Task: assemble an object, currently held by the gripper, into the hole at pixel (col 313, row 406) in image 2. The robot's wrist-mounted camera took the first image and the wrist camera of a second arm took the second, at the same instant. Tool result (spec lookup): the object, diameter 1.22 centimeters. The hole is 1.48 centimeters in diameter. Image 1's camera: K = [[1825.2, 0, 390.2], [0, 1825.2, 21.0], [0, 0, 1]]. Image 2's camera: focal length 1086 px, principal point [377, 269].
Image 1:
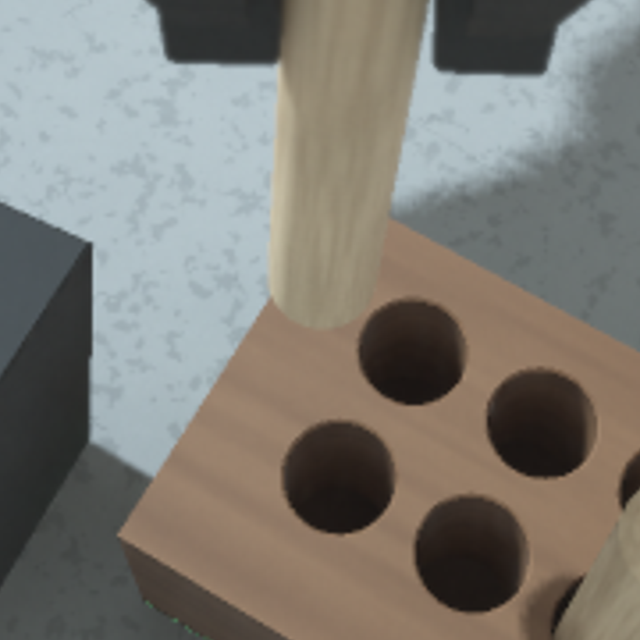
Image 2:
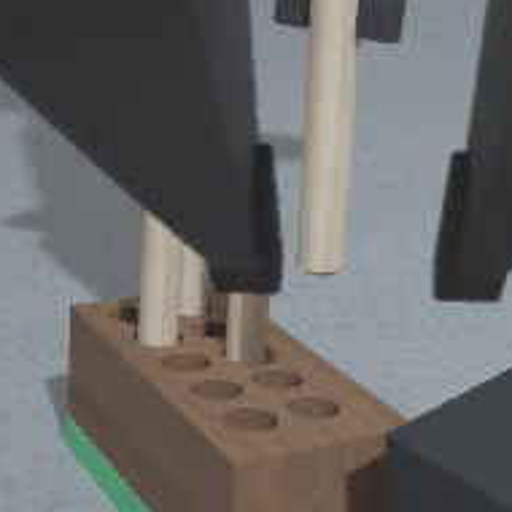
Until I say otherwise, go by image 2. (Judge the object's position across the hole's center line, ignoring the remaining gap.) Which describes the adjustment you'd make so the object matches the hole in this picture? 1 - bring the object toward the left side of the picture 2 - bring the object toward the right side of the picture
2
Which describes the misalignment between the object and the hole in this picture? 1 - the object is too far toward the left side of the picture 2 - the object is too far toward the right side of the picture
1
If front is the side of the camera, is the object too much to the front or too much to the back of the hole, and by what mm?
Too much to the front, 10.5 mm.
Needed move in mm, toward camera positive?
-10.5 mm
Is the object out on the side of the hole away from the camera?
No
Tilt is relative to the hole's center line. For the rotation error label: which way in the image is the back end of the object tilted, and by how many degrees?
Left, 2°
